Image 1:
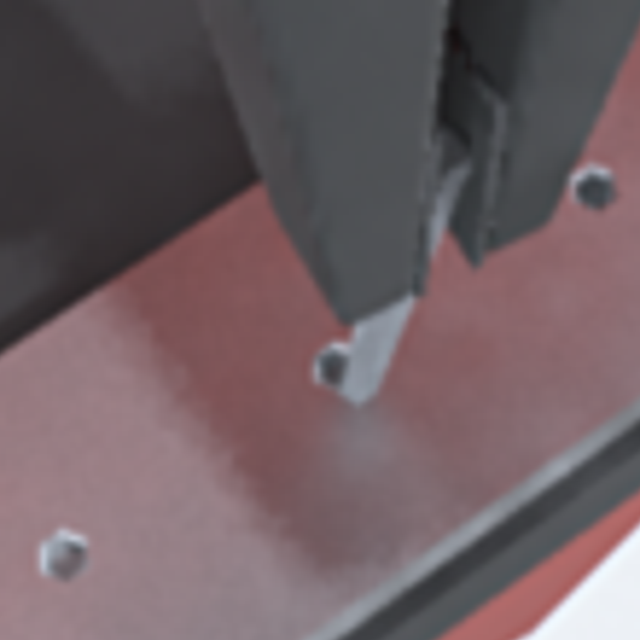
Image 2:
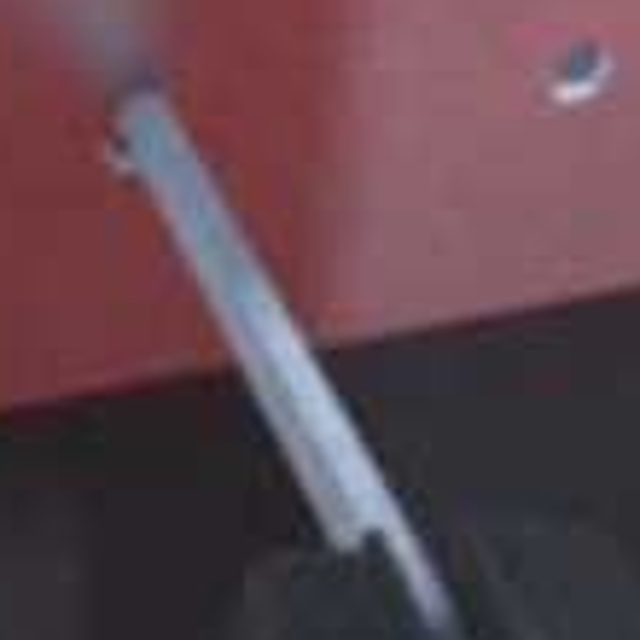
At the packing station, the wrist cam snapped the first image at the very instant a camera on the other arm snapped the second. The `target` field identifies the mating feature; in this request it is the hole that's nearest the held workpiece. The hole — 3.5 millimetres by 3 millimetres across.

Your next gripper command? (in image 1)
Tilt the held workpiece's back end 5° left and 6° away from the camera, pivoting on its tip. Twist it 7° counterclockwise, as seen from its back end. Move the held workpiece 2 mm left and 2 mm away from the camera. Then push it straight in.
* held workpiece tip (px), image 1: [357, 384]
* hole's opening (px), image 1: [337, 367]
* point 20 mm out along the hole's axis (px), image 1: [336, 273]
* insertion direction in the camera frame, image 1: [0.02, 0.35, 0.93]
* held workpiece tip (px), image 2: [143, 117]
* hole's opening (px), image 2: [137, 140]
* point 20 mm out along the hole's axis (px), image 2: [241, 381]
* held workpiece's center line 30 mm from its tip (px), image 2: [316, 436]
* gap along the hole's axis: 1 mm
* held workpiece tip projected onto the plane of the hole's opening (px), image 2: [136, 102]
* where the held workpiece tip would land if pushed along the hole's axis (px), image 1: [357, 390]
